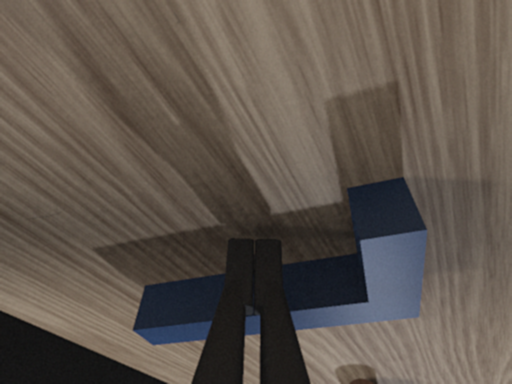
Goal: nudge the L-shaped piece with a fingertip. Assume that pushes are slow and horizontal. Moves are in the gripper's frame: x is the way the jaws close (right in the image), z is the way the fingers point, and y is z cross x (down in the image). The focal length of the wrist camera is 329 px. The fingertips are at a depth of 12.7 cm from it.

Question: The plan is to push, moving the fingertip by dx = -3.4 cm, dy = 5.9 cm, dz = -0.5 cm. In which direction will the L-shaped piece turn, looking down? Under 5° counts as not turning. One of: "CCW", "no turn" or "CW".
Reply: CCW
